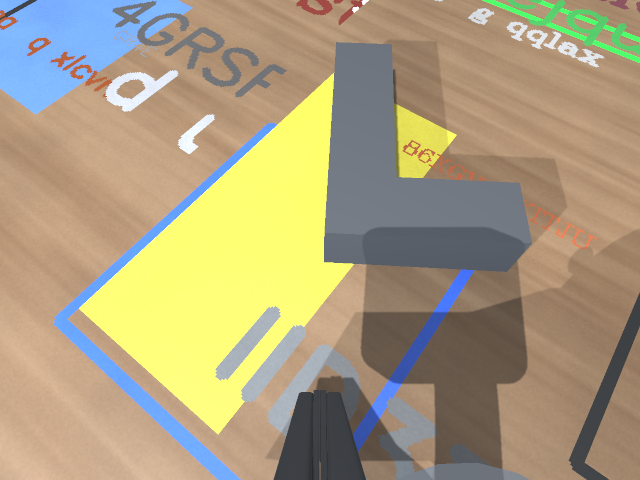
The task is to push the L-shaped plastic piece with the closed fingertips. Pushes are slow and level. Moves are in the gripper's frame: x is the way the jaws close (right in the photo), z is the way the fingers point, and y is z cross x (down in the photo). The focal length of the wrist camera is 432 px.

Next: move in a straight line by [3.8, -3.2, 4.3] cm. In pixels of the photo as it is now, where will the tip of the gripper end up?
[448, 215]

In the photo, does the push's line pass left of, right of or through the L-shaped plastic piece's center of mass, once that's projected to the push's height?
Right of it

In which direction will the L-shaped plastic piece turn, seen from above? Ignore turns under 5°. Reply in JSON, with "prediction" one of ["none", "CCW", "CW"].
{"prediction": "CCW"}
